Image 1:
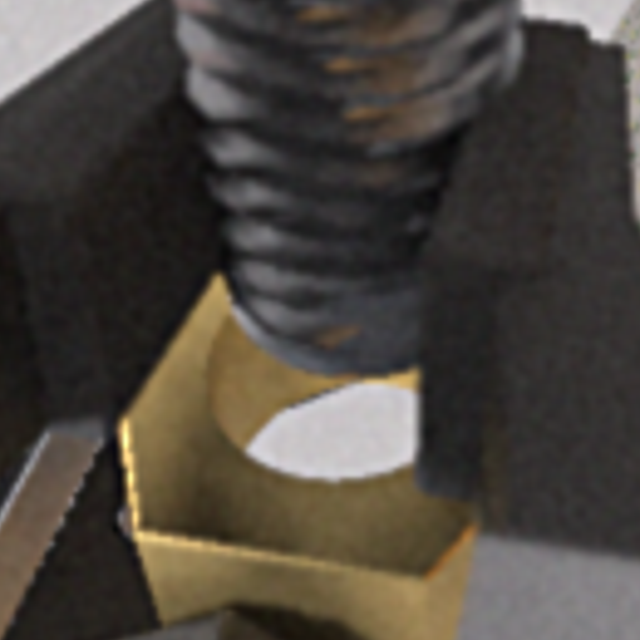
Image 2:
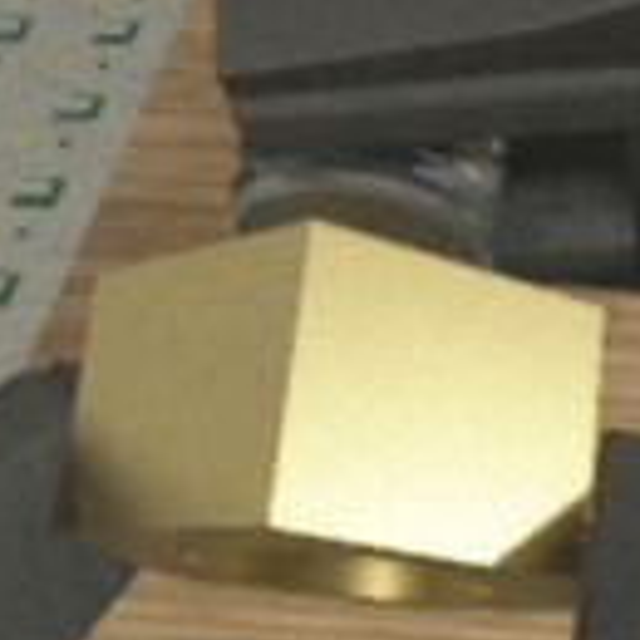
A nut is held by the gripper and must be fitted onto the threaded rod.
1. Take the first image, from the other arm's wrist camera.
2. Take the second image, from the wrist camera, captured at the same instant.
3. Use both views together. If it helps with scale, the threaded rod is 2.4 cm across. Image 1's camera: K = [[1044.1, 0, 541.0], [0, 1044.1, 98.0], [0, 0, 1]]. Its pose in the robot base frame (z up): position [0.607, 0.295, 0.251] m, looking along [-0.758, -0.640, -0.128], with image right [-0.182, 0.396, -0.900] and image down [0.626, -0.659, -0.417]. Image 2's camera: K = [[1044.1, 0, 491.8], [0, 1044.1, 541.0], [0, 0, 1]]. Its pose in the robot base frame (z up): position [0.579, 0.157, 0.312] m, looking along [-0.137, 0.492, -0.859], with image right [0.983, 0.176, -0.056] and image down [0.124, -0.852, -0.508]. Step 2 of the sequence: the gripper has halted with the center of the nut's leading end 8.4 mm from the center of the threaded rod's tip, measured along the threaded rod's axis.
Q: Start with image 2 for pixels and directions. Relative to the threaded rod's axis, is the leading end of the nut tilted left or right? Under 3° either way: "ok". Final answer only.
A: ok
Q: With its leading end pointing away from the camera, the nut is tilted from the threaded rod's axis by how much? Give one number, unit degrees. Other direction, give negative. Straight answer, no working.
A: 0
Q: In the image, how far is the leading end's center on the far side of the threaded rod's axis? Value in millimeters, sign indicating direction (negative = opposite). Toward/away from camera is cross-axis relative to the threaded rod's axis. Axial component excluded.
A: -1.9
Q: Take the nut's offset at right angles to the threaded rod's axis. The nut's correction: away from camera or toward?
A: Away from the camera.
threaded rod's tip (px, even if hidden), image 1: (368, 272)
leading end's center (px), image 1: (349, 354)
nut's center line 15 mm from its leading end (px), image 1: (355, 453)
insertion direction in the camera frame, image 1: [0.07, -0.78, -0.62]
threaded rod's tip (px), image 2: (361, 254)
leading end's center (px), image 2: (372, 341)
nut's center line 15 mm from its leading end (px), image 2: (351, 513)
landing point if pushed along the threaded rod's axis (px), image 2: (386, 249)
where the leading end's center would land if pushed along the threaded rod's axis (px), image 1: (344, 291)
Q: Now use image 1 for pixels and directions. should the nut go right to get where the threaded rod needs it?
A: yes
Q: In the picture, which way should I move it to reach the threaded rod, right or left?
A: right
